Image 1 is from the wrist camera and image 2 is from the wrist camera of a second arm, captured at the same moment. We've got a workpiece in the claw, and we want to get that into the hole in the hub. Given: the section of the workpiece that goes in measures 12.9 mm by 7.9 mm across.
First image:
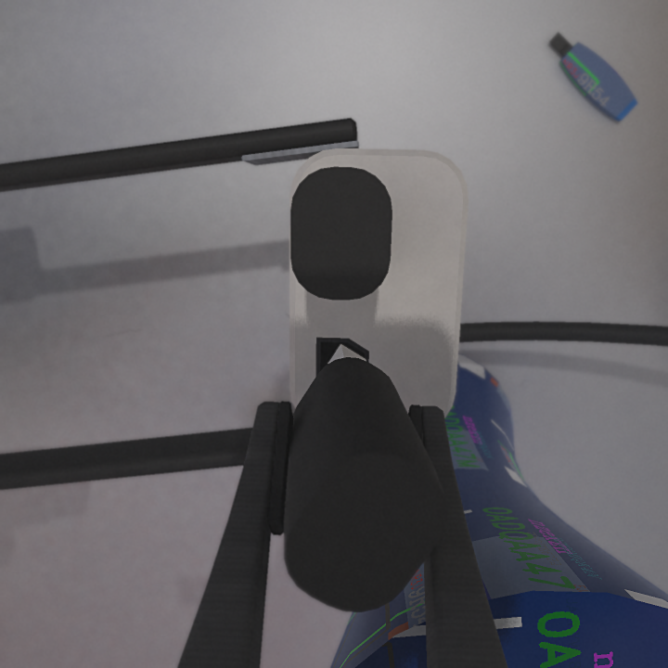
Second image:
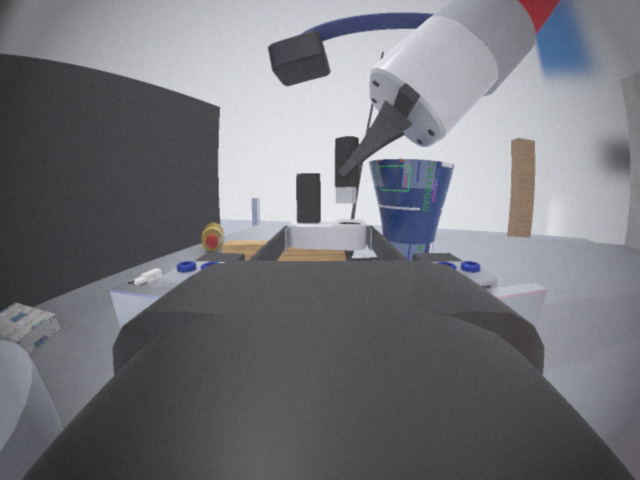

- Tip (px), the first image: (339, 388)
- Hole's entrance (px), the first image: (342, 376)
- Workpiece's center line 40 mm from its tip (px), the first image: (361, 513)
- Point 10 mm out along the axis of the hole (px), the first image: (340, 394)
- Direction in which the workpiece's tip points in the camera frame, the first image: [-0.05, -0.21, 0.98]
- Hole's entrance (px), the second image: (349, 223)
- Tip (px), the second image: (347, 203)
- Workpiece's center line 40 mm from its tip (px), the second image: (346, 144)
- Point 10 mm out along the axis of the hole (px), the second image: (349, 208)
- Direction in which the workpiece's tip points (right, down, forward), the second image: [0.00, 0.99, 0.12]
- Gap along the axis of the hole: 13.1 mm
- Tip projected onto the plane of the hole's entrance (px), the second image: (346, 223)
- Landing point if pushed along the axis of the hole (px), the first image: (341, 366)

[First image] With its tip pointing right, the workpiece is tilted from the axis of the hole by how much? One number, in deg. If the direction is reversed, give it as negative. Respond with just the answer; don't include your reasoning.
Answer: -4.5

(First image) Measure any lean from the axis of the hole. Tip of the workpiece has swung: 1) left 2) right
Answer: 1

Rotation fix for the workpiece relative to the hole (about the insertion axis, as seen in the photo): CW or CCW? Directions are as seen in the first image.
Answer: CCW

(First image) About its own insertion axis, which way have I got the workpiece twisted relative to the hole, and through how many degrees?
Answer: Clockwise, through 31.6 degrees.

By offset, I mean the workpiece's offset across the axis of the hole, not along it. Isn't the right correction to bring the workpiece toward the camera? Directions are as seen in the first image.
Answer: No

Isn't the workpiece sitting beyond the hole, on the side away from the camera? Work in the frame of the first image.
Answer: No

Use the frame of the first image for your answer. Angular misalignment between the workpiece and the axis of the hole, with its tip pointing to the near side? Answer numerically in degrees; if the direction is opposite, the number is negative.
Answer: -0.7

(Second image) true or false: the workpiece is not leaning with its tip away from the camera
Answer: true
